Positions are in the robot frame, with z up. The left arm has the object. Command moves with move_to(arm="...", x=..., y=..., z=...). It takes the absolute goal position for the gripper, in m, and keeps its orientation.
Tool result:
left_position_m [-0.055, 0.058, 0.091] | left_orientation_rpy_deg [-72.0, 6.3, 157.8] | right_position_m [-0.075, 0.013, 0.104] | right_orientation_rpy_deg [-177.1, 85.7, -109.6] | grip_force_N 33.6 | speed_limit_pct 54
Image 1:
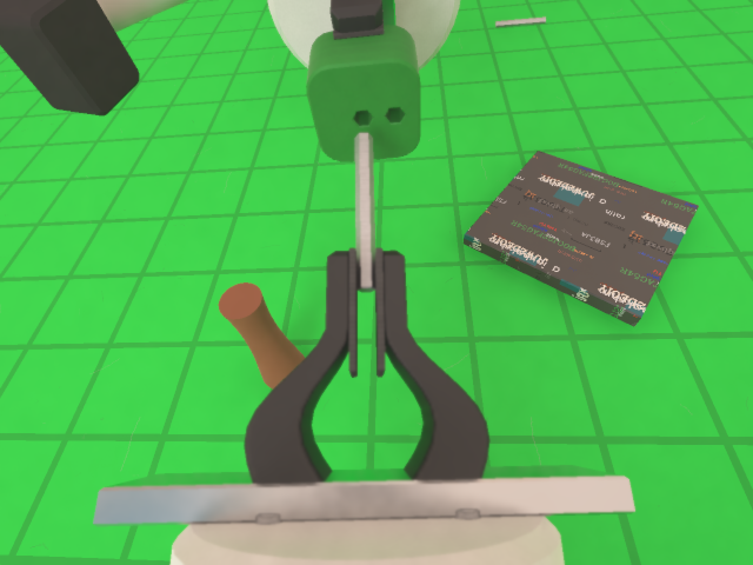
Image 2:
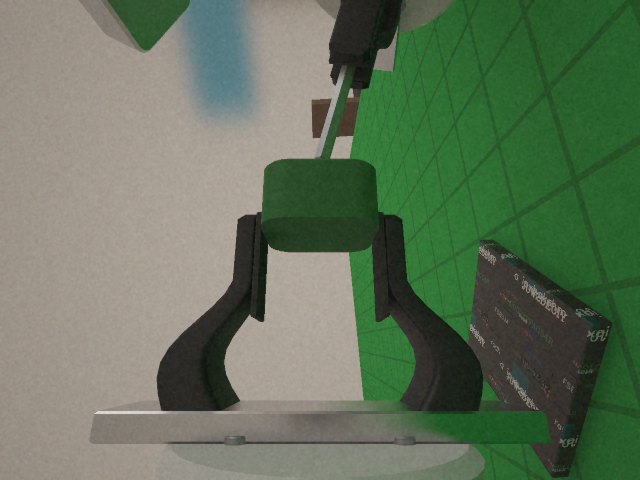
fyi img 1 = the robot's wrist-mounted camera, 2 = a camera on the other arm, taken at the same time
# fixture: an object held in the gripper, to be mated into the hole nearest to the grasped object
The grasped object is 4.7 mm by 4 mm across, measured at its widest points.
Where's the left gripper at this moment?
[-0.055, 0.058, 0.091]

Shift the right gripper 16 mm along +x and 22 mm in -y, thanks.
move_to(arm="right", x=-0.059, y=-0.009, z=0.104)
